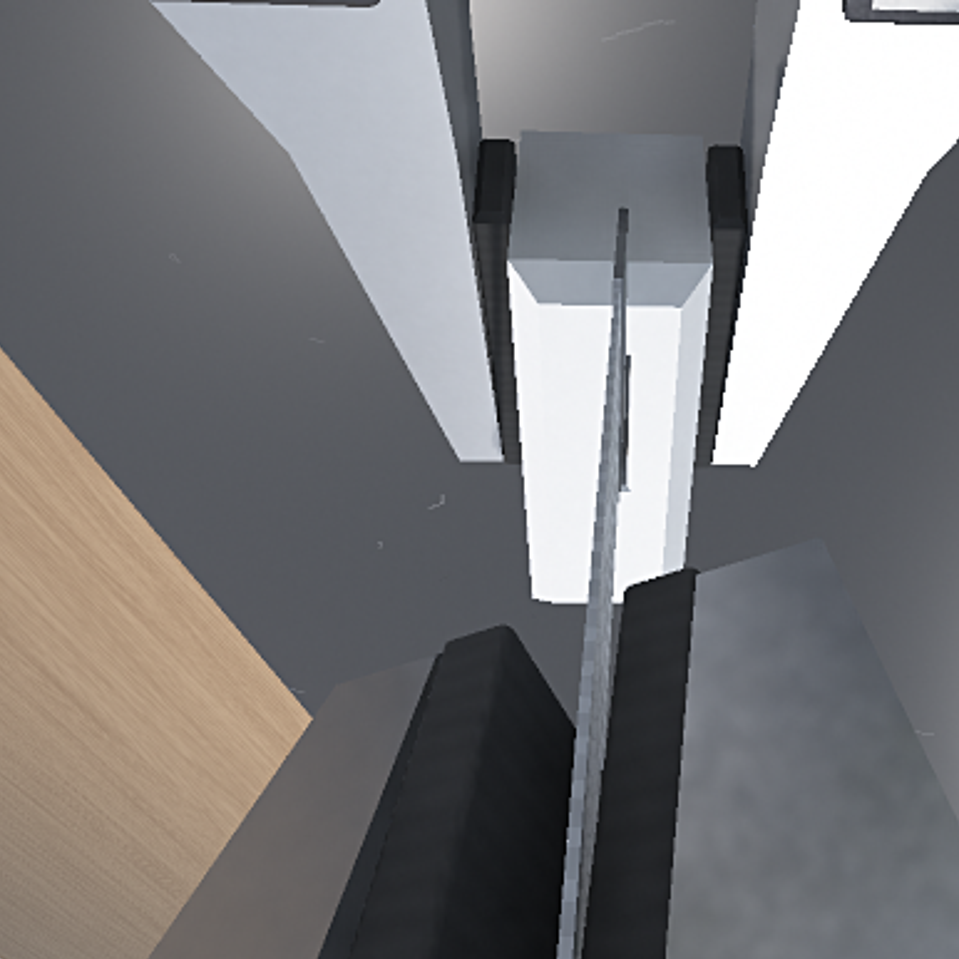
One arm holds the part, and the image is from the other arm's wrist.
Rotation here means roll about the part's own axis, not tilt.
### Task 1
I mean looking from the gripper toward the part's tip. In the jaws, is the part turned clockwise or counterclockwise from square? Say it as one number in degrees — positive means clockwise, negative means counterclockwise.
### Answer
24.6
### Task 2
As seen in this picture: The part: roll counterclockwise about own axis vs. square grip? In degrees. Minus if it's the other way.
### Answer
-24.6
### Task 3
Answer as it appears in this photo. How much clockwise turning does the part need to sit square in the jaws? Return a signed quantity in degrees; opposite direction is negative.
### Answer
-24.6
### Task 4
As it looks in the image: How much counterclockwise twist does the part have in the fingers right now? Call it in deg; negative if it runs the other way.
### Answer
-24.6
